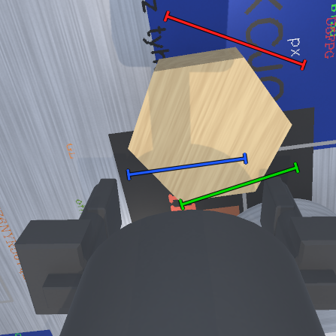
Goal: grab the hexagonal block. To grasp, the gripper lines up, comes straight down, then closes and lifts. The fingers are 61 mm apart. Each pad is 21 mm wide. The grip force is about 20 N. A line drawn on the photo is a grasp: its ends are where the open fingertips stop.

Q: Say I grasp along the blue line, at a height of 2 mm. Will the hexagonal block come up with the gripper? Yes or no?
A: No
